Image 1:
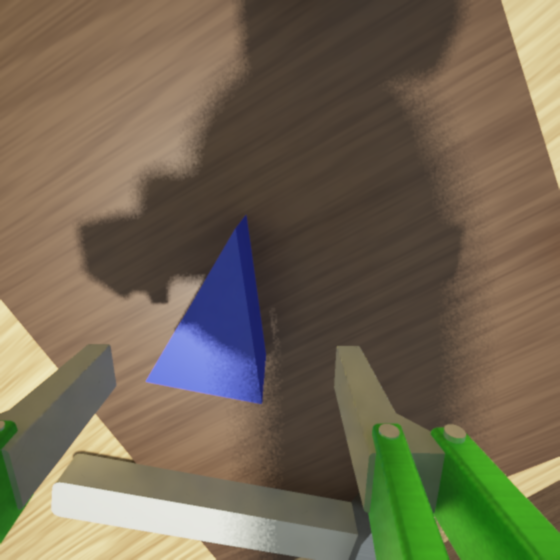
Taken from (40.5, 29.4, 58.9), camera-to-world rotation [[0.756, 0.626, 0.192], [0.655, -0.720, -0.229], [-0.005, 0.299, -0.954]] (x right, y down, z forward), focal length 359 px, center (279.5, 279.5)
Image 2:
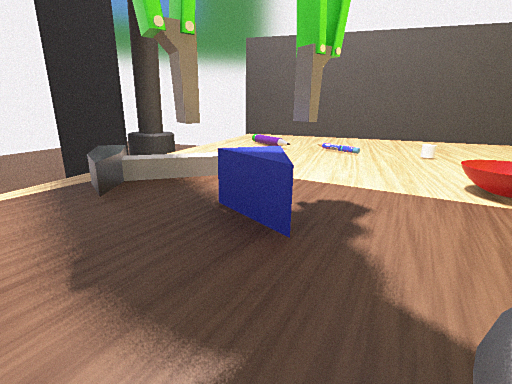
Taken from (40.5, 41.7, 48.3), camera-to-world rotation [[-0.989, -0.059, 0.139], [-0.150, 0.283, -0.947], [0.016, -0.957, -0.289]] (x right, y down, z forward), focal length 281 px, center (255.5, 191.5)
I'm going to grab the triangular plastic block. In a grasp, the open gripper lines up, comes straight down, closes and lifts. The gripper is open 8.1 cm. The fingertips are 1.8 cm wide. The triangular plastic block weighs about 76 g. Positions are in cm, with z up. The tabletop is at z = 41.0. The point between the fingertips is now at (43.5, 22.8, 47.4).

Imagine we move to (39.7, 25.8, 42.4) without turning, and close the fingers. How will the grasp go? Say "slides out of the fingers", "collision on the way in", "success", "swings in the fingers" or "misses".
success

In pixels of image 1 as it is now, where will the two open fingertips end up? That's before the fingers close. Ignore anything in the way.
(128, 215) and (305, 216)
